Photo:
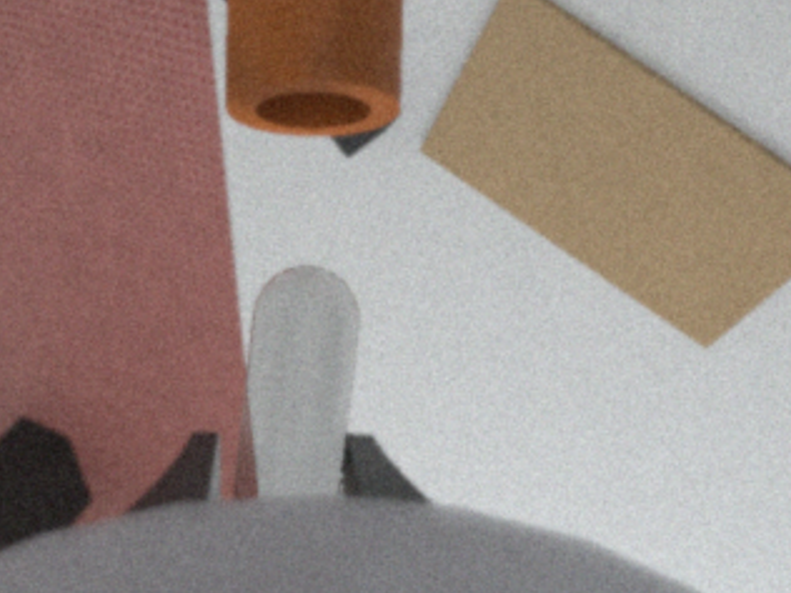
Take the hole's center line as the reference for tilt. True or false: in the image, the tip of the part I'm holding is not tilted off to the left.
True
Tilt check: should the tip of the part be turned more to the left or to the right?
left
